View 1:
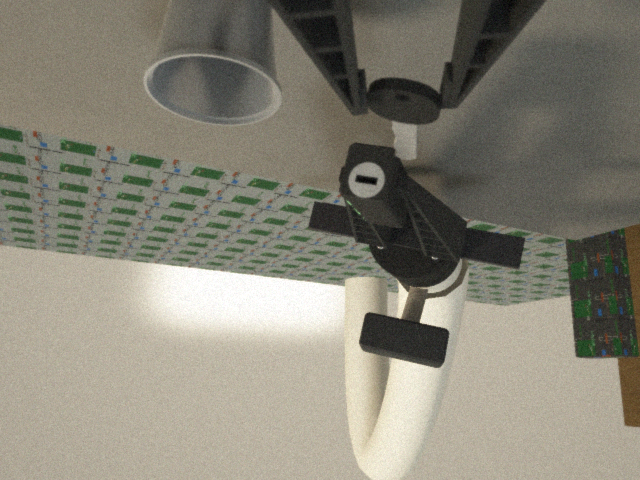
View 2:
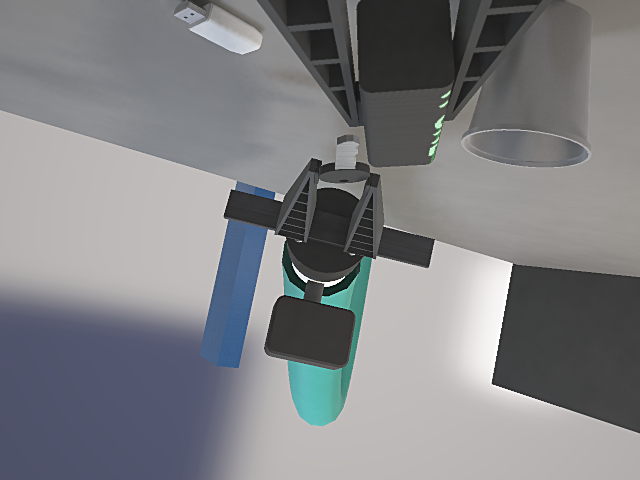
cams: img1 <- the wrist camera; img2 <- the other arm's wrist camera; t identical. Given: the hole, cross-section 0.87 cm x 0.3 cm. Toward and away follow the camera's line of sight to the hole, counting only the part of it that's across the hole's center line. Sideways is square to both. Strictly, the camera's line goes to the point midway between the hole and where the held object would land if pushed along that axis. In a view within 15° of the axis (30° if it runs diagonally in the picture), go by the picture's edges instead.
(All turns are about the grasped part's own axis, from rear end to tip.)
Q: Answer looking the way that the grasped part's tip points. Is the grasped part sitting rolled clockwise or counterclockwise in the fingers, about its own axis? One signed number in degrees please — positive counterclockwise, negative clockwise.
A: -15
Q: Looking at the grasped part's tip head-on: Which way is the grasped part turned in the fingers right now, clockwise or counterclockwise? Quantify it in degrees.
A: counterclockwise, 15°
